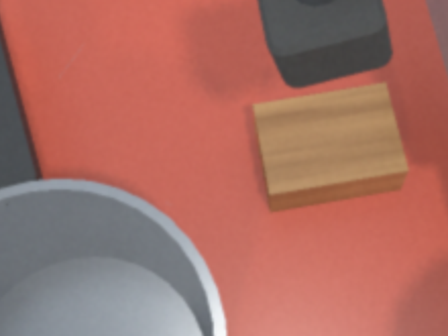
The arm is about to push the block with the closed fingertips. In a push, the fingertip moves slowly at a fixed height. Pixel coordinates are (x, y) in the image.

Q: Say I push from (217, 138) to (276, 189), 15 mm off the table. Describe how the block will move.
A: It slides, and turns counterclockwise by about 20° (seen from above).
